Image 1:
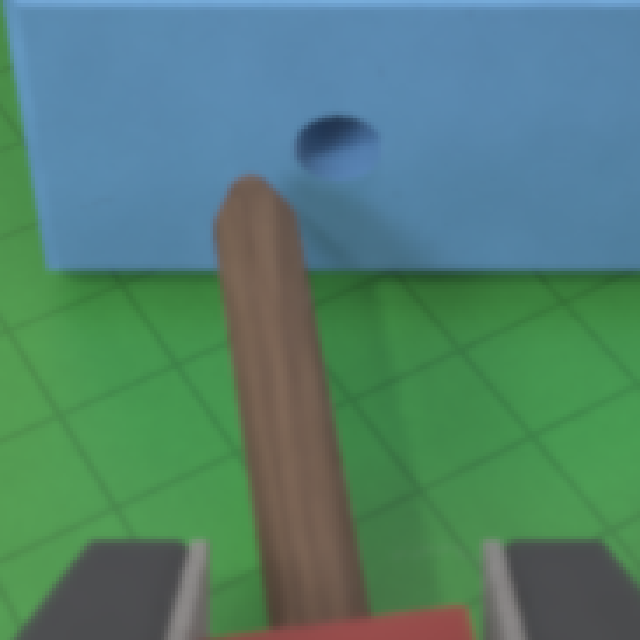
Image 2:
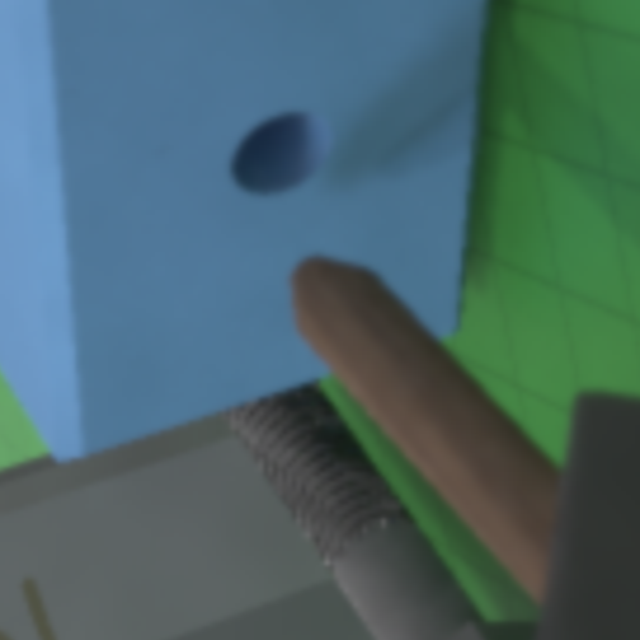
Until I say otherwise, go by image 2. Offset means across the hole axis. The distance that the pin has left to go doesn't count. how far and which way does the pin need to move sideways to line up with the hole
2.9 mm right
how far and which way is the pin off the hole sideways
2.9 mm left
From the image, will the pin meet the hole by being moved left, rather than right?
No
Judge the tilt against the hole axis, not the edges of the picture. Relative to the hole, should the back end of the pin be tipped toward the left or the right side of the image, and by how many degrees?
Toward the left side, 5 degrees
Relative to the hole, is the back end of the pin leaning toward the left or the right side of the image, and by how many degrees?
Toward the right side, 5 degrees
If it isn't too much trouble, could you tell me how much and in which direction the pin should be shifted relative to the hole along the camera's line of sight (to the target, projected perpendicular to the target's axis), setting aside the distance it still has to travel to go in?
5.7 mm toward the camera
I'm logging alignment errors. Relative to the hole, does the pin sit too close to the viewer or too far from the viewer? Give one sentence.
It sits too far from the viewer.
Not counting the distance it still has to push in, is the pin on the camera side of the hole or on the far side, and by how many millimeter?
On the far side, 5.7 mm.
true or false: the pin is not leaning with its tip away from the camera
false
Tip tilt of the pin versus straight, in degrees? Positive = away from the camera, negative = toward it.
+7°
